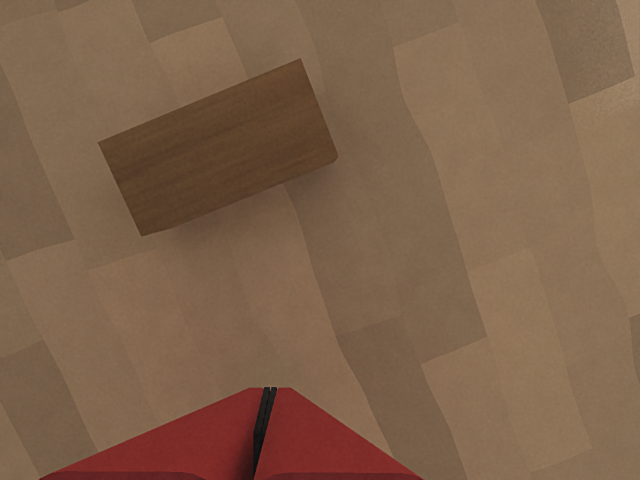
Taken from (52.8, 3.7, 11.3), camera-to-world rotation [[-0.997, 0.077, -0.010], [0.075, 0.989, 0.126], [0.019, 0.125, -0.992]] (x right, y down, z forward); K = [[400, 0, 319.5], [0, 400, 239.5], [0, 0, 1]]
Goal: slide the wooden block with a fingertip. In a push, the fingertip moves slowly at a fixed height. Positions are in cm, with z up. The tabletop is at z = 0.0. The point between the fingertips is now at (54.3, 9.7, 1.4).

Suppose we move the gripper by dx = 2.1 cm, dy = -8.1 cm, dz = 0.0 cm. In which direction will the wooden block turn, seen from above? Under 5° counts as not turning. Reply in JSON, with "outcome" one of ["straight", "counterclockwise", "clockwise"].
{"outcome": "clockwise"}
